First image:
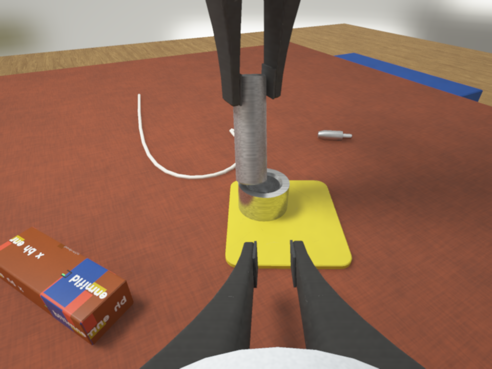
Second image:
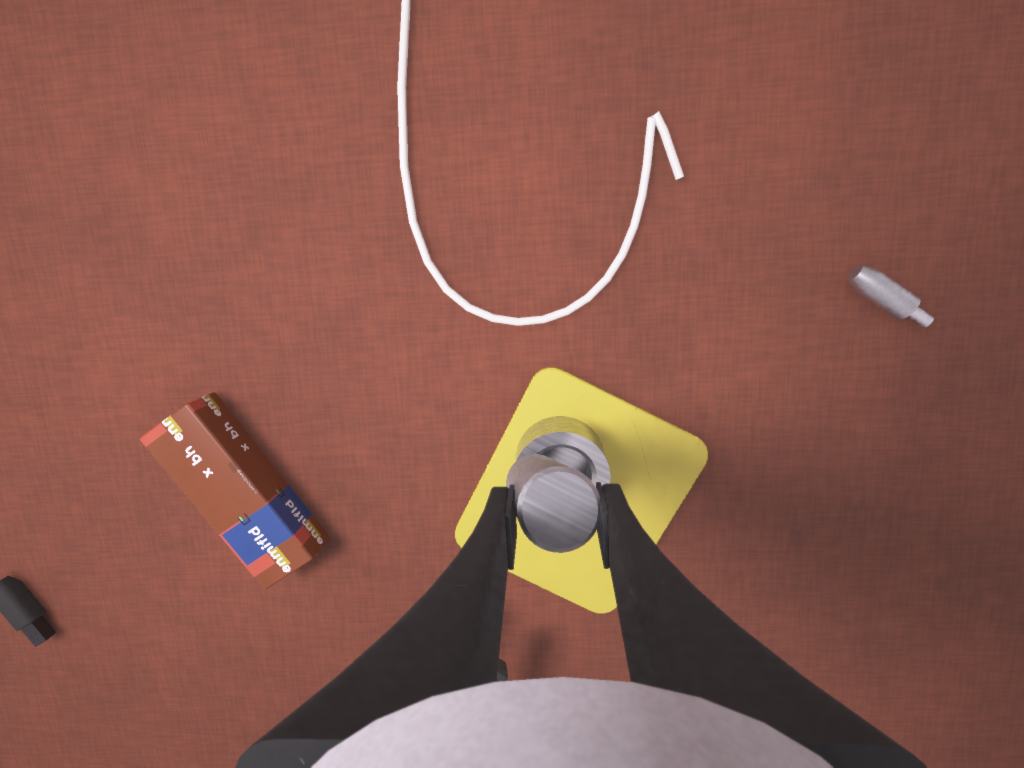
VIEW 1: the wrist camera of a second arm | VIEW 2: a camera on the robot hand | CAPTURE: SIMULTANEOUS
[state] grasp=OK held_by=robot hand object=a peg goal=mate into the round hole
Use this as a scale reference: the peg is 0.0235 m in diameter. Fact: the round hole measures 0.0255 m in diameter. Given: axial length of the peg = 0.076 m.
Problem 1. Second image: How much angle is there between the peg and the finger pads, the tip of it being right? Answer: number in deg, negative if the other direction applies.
-7.0
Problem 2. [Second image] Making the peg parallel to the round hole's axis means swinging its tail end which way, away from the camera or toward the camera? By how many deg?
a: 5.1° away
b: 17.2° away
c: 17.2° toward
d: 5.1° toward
b
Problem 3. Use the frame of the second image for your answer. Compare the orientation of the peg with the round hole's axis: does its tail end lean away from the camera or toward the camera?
Toward
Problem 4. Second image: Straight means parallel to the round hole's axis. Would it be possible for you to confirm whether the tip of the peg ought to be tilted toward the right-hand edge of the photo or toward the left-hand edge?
It ought to be tilted toward the right-hand edge.
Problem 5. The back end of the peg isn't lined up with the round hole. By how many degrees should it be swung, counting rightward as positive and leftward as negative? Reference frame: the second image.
-6.5°
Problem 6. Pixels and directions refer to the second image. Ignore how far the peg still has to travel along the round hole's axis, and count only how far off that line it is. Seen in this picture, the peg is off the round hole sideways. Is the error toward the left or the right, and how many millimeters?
Toward the left, 11 mm
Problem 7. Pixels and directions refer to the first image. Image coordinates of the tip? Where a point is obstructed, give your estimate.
(251, 181)
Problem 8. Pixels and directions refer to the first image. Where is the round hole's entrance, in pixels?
(263, 182)
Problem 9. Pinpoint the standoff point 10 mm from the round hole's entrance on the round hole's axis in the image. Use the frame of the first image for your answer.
(264, 171)
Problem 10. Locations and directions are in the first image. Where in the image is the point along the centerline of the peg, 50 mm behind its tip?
(249, 113)
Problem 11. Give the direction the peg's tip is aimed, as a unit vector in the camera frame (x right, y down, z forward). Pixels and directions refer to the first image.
[0.03, 0.95, 0.30]
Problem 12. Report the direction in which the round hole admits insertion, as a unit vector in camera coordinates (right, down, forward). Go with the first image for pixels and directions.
[0.00, 0.81, 0.58]
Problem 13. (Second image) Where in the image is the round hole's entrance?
(561, 478)
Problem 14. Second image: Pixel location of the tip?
(534, 482)
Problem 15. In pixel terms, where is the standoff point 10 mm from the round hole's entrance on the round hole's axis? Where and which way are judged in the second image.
(562, 487)
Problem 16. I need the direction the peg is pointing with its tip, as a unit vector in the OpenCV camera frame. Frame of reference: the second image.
[-0.04, 0.08, 1.00]
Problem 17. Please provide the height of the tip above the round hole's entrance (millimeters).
4 mm
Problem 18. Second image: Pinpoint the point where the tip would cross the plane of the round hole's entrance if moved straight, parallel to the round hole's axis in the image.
(534, 478)
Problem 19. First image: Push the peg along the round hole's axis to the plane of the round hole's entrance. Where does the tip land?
(251, 185)
